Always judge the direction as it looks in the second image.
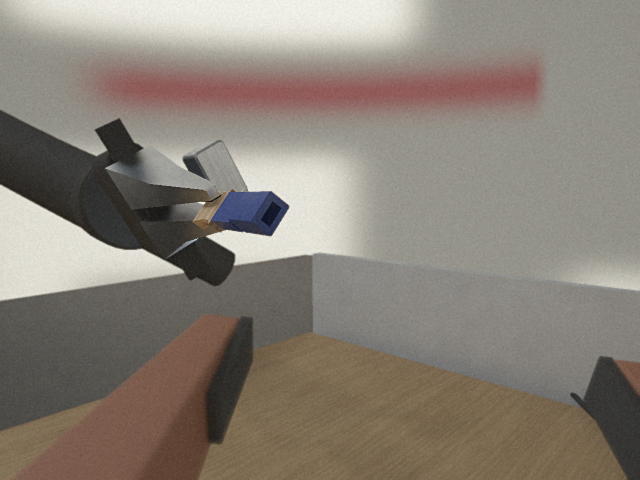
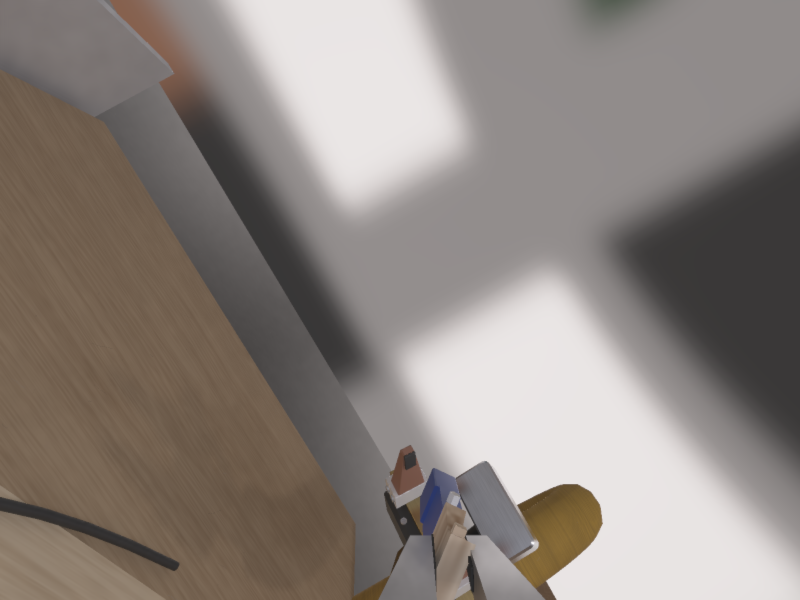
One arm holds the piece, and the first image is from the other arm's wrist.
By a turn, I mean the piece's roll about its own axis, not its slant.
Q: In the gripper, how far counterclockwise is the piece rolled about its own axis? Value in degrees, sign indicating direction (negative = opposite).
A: -25
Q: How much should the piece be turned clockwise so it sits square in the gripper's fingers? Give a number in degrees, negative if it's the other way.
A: -25
